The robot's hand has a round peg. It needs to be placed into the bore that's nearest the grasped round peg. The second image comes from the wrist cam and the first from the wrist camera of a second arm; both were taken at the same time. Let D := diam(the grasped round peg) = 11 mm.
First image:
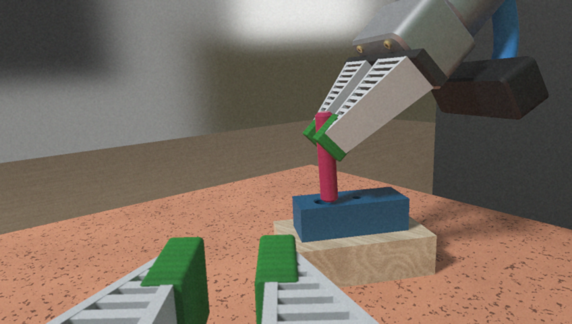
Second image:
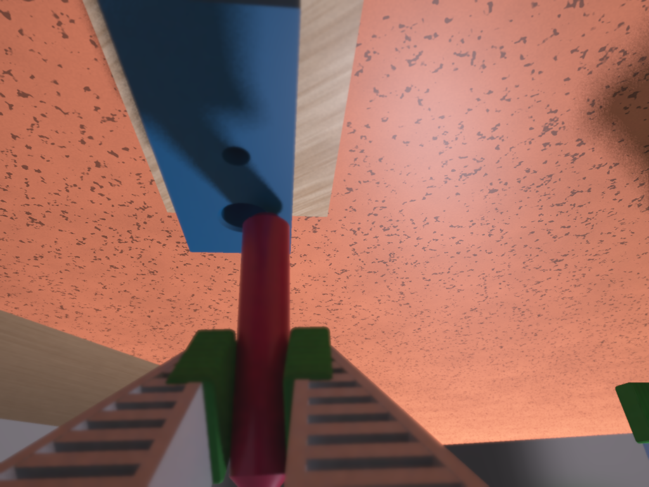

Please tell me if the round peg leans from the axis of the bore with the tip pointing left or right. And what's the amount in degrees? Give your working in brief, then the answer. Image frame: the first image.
Tip at (329, 200)
50 mm back along its center line: (324, 121)
If it were straight, that would be at (328, 120)
The difference has a component of 3.4 px left
At about 1.69 px/mm, that's 3.4 / 1.69 = 2.0 mm
Its rear end leans asin(2.0 / 50) = 2° that way, so its tip points right
Final answer: right, 2 degrees
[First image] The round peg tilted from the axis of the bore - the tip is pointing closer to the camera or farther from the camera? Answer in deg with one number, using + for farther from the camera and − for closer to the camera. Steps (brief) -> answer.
If it were straight, the round peg would be seen about 71° from end-on
It's seen about 69° from end-on
Its rear end leans 71 - 69 = 2° closer to the camera, so its tip points farther from the camera
Final answer: +2
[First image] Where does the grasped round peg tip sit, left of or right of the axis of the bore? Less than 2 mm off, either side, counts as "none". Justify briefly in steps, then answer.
Tip at (329, 200), bore at (323, 201)
Gap along the axis ≈ 1.9 mm
Pushed straight in, it lands at (329, 203)
Its miss has a component of 6.1 px right
Scale that way ≈ 1.58 px/mm
Offset = 6.1 / 1.58 = 3.9 mm
Final answer: right
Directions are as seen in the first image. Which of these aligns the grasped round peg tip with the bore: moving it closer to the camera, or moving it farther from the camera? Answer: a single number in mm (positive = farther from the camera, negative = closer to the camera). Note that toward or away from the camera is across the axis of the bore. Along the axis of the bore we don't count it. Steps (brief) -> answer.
The first image: tip at (329, 200), bore at (323, 201)
The second image: tip at (266, 220), bore at (244, 218)
Let g be the gap along the axis, d the offset away from the first image's camera, and s the offset to the right in the first image
s ≈ 3.8 mm
In the first image it looks 0.3 mm out along the axis: 0.95 g + 0.33 d = 0.3
In the second image it looks 5.2 mm across the axis (right is positive): -0.99 d + 0.15 s = 5.2
Solving: g = 1.9 mm, d = -4.7 mm
Final answer: +4.7
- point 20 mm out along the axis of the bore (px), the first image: (322, 170)
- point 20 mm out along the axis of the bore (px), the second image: (238, 293)
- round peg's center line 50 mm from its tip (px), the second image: (260, 452)
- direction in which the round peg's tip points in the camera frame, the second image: [-0.04, -0.89, 0.46]
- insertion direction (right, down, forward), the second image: [-0.03, -0.86, 0.51]
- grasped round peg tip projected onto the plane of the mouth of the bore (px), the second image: (266, 213)
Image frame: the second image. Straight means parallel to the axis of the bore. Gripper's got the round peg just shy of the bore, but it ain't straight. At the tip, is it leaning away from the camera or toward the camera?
Toward
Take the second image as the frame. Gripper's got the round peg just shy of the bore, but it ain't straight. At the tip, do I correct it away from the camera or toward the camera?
Away
